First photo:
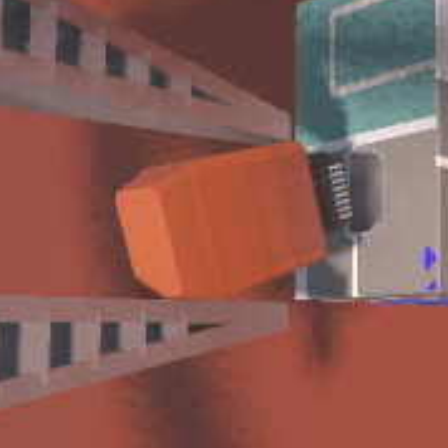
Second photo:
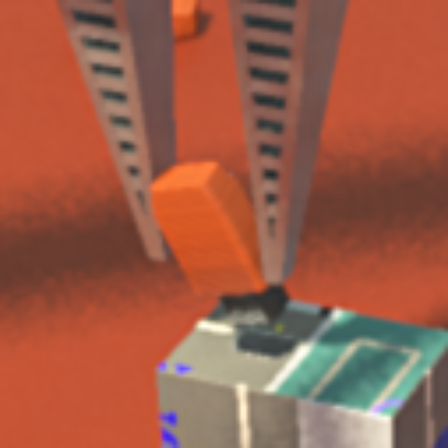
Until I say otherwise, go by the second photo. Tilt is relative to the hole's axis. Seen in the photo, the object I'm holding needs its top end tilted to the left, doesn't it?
No

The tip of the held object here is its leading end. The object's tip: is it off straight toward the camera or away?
Away, by 2.5°.

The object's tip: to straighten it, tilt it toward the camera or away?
Toward, by 2.5°.

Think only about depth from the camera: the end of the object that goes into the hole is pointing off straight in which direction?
Away from the camera
